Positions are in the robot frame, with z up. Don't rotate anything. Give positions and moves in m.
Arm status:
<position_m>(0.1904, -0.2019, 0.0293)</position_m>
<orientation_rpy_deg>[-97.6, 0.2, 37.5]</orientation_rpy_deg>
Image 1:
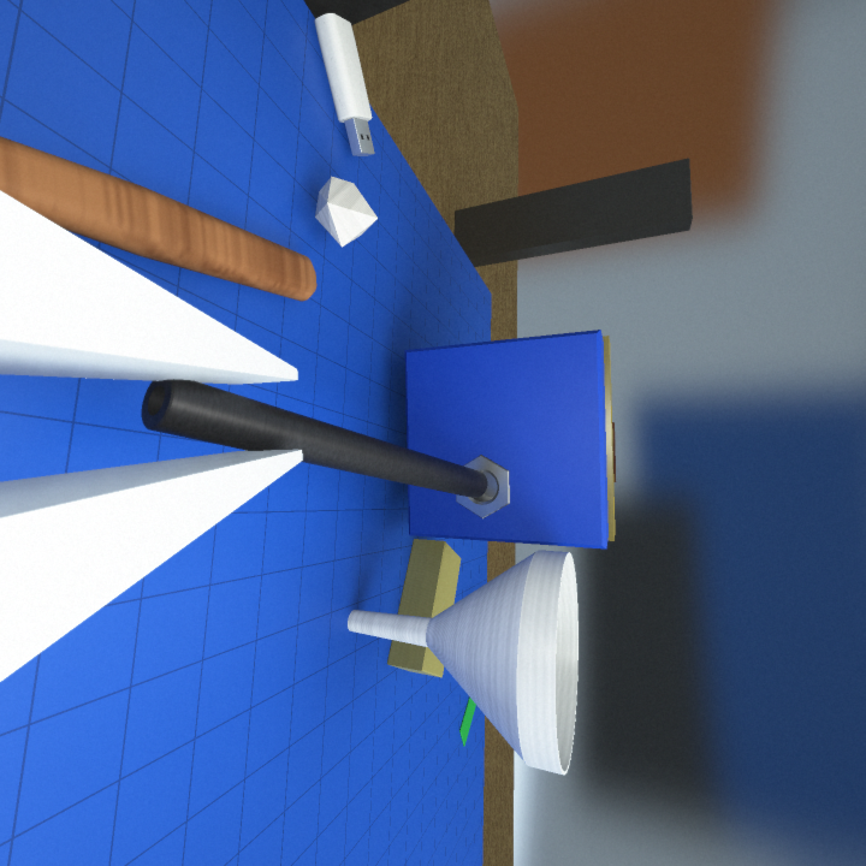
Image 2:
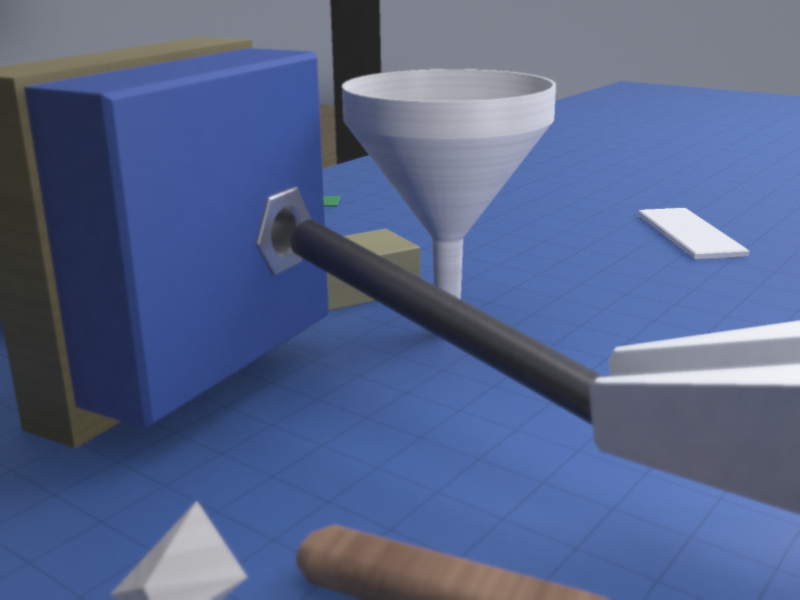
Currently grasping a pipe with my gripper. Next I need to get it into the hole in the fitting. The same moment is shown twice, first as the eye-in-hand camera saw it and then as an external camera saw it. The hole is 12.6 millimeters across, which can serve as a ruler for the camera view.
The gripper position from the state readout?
(0.1904, -0.2019, 0.0293)
